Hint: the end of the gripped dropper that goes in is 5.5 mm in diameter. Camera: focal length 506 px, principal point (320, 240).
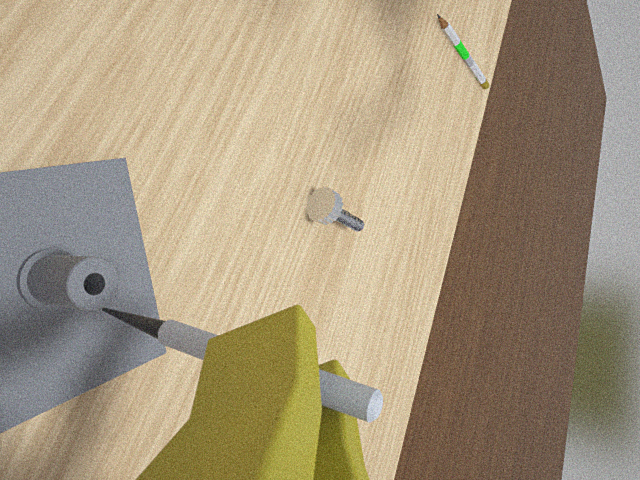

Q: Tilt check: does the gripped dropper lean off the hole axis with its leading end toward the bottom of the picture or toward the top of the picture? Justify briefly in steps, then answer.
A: Leading end at (103, 309)
50 mm back along its center line: (238, 357)
If it were straight, that would be at (217, 327)
The difference has a component of 28.5 px toward the bottom of the picture
At about 4.32 px/mm, that's 28.5 / 4.32 = 6.6 mm
Its back end leans asin(6.6 / 50) = 8° that way, so its leading end points toward the top of the picture
Answer: up

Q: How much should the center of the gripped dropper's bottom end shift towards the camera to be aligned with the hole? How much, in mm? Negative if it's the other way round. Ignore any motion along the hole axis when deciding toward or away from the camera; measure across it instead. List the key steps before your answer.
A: Leading end at (103, 309), hole at (94, 284)
Gap along the axis ≈ 1.8 mm
Pushed straight in, it lands at (100, 308)
Its miss has a component of 10.8 px further from the camera
Scale that way ≈ 3.25 px/mm
Offset = 10.8 / 3.25 = 3.3 mm
Answer: 3.3

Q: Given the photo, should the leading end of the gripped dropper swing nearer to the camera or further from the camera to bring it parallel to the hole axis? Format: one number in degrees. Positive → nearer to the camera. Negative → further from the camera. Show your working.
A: If it were straight, the gripped dropper would be seen about 30° from end-on
It's seen about 42° from end-on
Its back end leans 42 - 30 = 12° further from the camera, so its leading end points nearer to the camera
Answer: -12

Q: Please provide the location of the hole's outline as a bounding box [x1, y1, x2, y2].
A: [83, 272, 105, 295]

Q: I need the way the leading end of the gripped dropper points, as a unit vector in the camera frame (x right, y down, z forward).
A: [-0.86, -0.17, 0.48]

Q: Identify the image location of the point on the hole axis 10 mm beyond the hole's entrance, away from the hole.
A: (113, 286)
